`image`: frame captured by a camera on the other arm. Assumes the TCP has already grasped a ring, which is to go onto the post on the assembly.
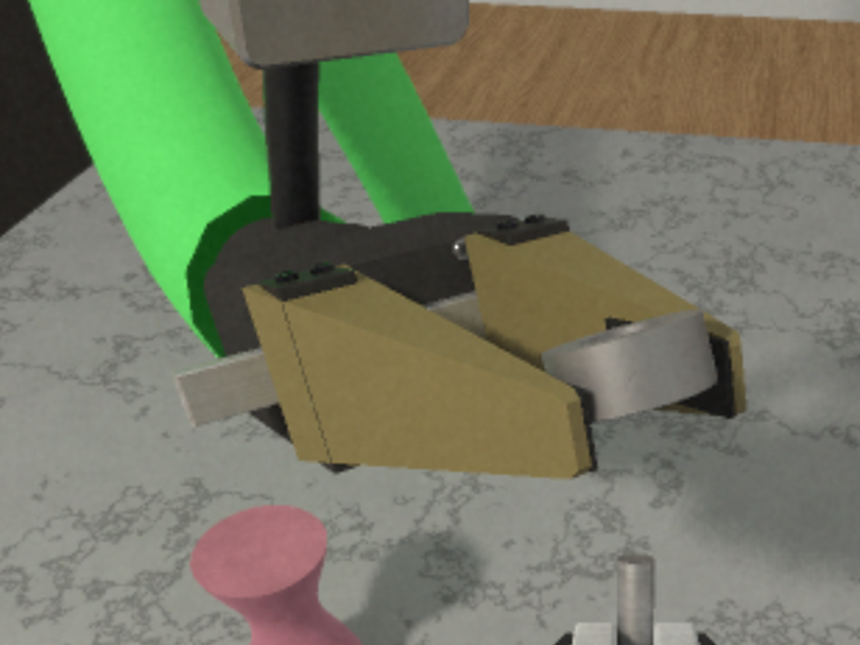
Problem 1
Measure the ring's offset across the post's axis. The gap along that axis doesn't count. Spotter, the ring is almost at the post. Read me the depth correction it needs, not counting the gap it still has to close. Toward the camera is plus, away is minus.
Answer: -5 mm

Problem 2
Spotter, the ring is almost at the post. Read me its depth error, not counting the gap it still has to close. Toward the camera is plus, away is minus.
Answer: +5 mm

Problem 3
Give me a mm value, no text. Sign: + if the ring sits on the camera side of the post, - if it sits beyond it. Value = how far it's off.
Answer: 5

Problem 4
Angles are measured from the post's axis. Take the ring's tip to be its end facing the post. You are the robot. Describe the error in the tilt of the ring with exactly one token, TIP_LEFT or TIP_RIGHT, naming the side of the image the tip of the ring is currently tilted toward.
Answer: TIP_RIGHT

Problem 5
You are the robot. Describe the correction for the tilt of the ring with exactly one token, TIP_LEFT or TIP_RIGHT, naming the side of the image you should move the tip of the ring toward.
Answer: TIP_LEFT

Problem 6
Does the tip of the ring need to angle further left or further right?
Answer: Further left

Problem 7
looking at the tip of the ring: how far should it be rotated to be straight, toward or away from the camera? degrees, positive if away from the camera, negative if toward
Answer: -2°
